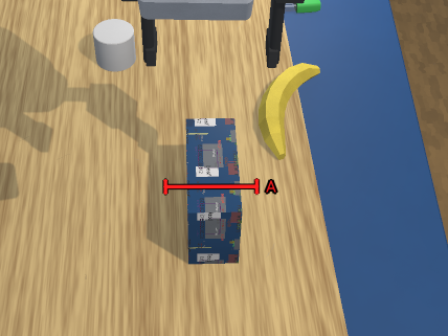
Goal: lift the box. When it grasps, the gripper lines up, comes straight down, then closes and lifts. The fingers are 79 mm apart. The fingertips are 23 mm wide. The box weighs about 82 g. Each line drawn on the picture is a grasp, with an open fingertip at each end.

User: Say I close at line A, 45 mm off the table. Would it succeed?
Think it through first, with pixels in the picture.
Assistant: Open fingertips: (165, 186) and (256, 186)
Way in: clear.
The fingers overlap it by 27 mm from their tips.
Width at the pads: 43 mm
Once gripped, the pads press on it head-on.
Weight: about 82 g
Center of mass: (211, 190), 4 mm horizontally from the middle of where it's gripped
The pads can hold that.
Answer: Yes.
